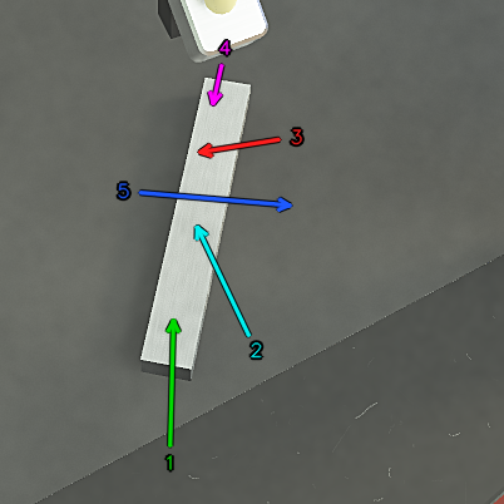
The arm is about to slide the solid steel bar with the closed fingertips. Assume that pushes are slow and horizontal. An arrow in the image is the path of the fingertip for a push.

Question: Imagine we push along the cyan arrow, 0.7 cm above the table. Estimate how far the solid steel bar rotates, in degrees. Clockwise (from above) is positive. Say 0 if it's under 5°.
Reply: 11
